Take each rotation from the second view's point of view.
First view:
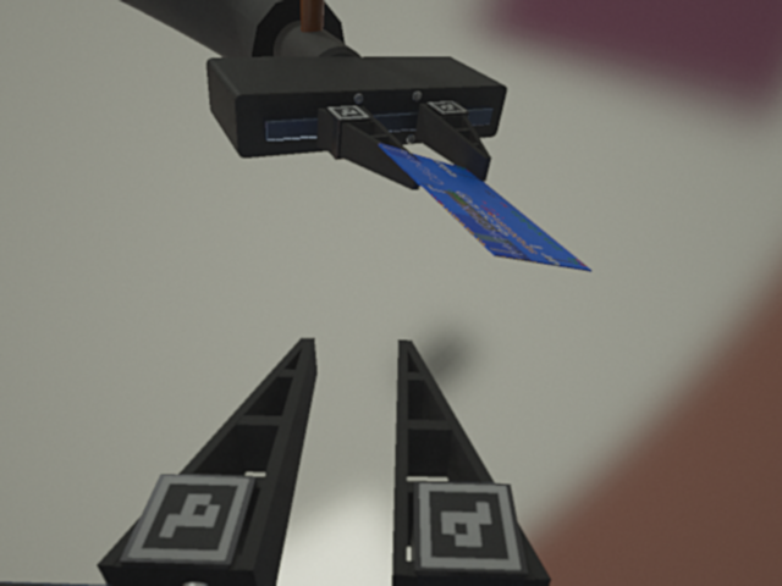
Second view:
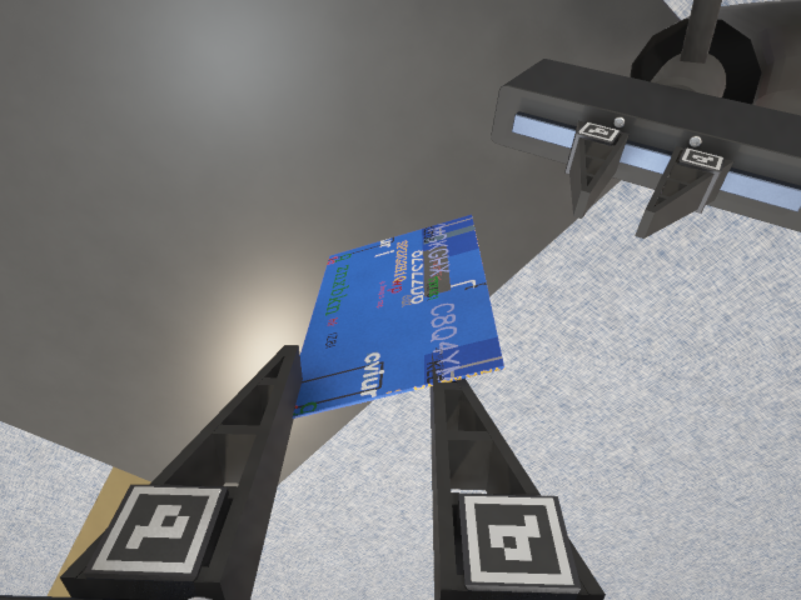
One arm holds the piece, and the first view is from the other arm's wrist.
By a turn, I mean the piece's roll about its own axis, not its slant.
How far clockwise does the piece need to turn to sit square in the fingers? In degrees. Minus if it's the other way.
19

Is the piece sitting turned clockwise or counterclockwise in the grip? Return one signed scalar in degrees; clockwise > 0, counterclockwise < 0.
-19

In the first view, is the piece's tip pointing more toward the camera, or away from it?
toward
